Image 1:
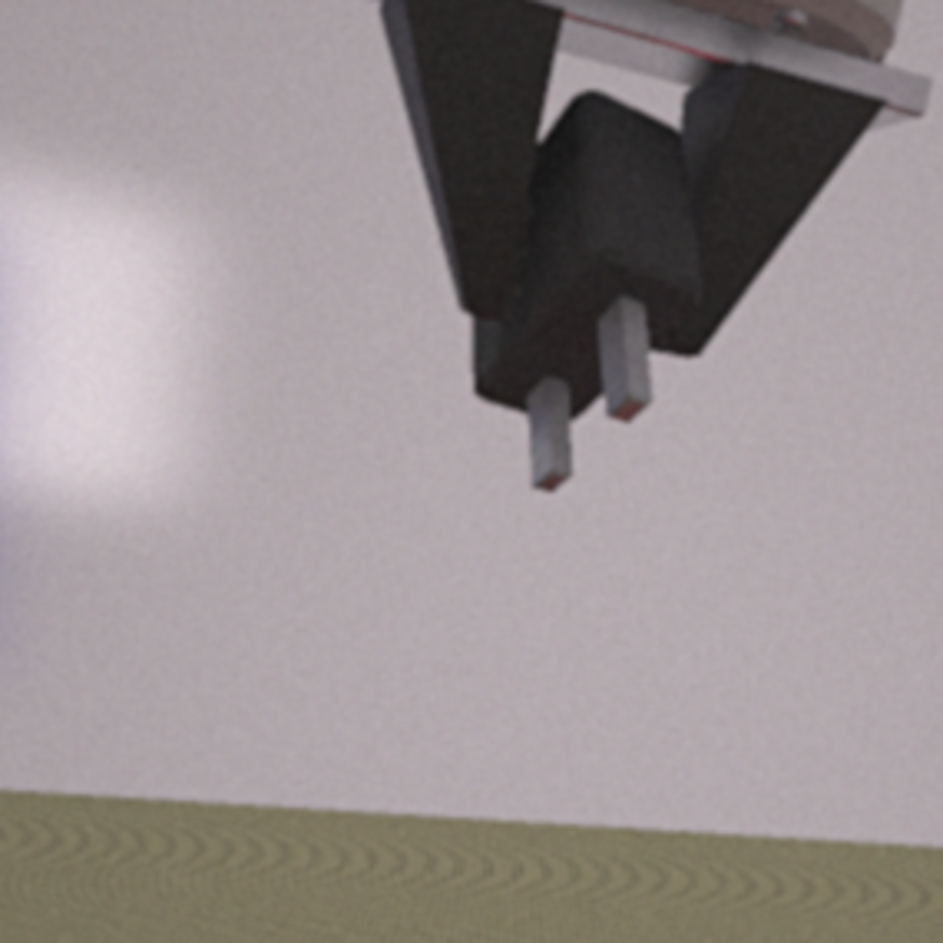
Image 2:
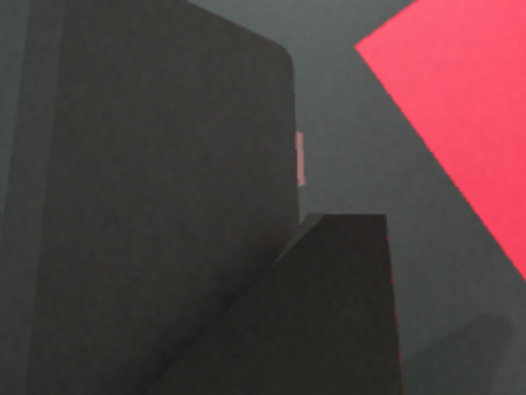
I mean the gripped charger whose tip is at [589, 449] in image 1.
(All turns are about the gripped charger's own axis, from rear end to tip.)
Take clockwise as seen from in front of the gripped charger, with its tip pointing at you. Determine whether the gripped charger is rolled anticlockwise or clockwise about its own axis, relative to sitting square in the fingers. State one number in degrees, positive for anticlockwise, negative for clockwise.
-14
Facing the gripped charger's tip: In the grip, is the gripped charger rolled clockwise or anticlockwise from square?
clockwise
